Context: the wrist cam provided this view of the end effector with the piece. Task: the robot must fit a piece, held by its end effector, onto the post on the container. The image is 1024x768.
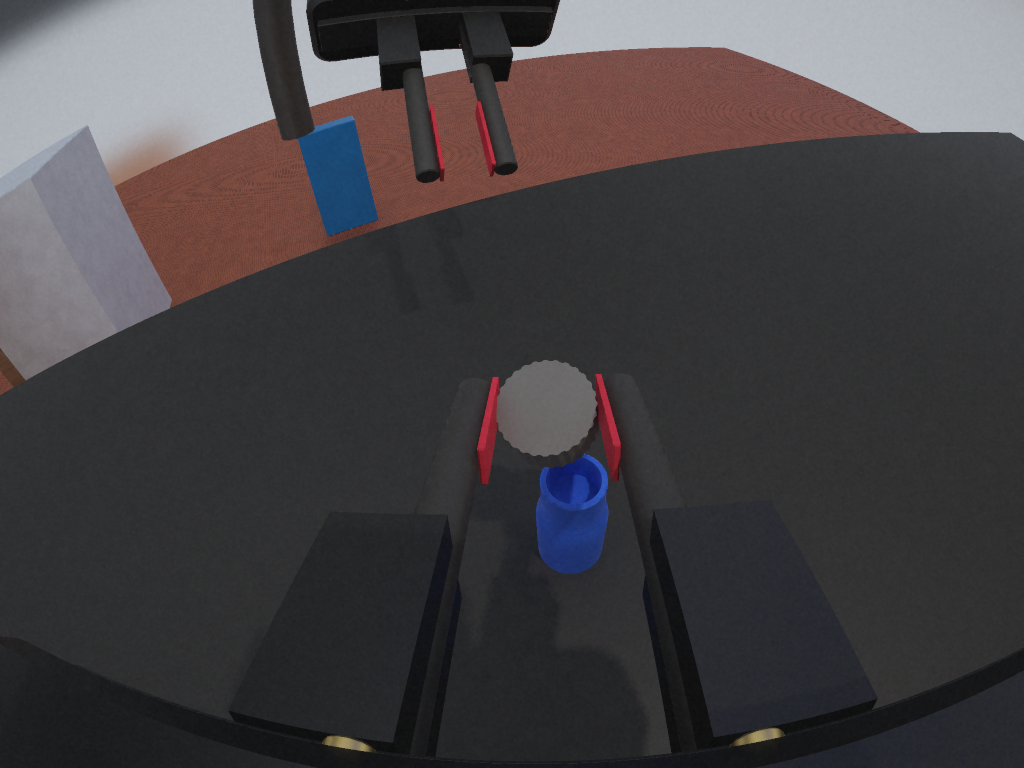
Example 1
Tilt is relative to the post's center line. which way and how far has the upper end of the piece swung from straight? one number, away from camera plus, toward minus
-18°
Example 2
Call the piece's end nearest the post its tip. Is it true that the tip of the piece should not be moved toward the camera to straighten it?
No
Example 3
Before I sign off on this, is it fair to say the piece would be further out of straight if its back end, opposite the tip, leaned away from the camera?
No
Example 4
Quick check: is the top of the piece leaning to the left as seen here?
Yes.
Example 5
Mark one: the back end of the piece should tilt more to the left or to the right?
right
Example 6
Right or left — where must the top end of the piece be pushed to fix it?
It must be pushed to the right.
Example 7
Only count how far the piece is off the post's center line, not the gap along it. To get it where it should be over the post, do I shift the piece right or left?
right
